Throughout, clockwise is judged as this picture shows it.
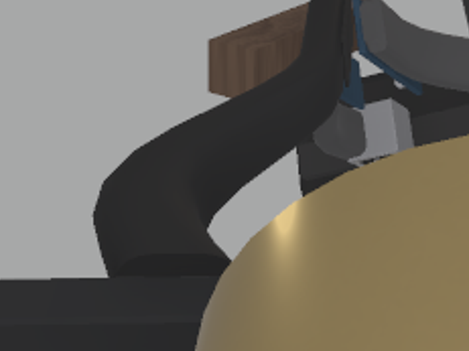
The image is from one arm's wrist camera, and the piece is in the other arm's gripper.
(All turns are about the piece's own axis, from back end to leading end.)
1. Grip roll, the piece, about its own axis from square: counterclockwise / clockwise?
Clockwise
